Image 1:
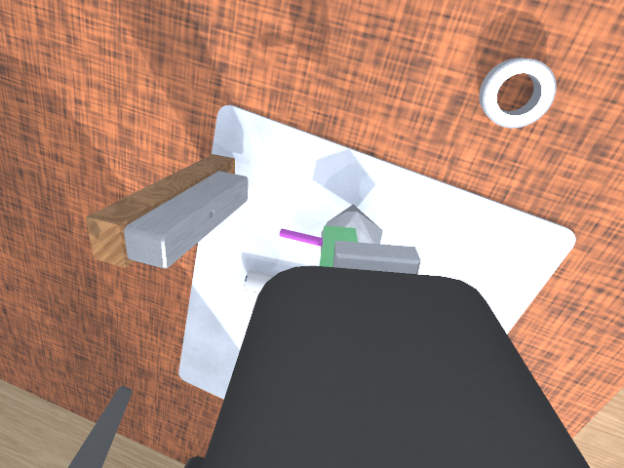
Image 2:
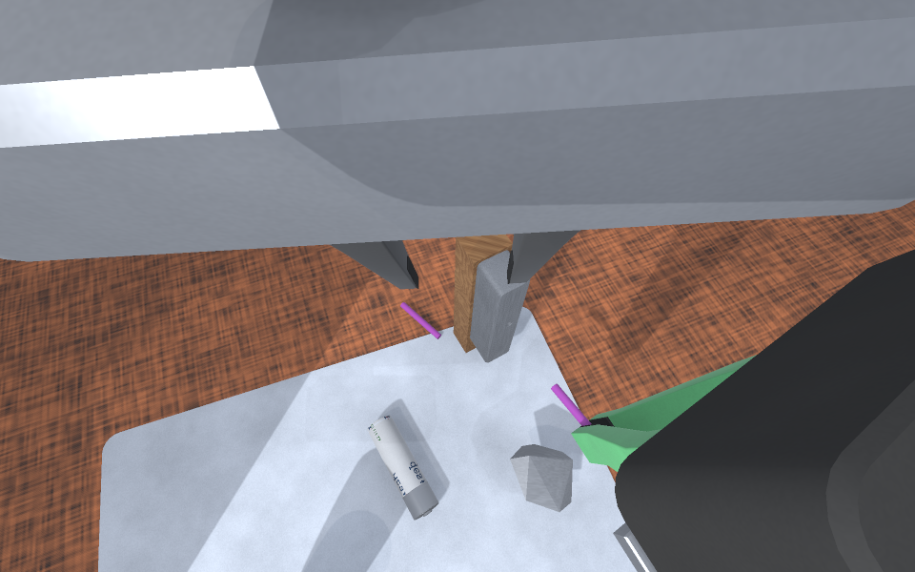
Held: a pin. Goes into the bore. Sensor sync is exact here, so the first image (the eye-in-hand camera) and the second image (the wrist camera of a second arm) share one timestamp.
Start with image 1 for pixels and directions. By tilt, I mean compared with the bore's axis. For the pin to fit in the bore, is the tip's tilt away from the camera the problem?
Yes
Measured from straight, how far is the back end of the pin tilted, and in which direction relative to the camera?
7°, toward the camera
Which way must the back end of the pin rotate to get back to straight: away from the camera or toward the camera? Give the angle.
Away from the camera, 7°
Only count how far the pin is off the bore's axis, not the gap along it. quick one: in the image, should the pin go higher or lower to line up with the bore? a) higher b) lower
a
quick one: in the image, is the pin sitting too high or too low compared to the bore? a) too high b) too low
b
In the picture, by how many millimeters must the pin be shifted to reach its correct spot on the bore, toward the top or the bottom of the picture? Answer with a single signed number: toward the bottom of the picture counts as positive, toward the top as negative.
-1 mm
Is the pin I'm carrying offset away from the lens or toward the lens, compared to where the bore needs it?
It's offset toward the lens.
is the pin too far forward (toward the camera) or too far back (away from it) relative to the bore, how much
too far forward, 3 mm
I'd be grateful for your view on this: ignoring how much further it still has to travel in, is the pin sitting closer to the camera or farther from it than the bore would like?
closer
